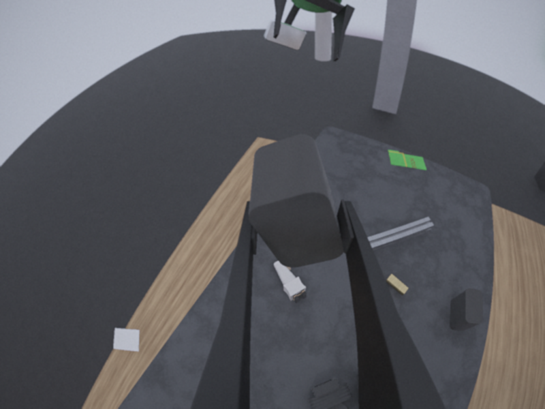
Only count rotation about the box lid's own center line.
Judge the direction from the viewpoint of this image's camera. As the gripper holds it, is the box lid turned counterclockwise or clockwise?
Counterclockwise
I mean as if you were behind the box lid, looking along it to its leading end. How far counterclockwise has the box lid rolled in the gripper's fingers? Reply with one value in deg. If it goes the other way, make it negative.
21.6
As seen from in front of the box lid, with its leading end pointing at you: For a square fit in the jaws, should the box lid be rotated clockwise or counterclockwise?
Counterclockwise
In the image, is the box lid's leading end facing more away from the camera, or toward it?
Away
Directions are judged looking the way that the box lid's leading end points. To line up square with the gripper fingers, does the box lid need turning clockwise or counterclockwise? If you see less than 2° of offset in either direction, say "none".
Clockwise
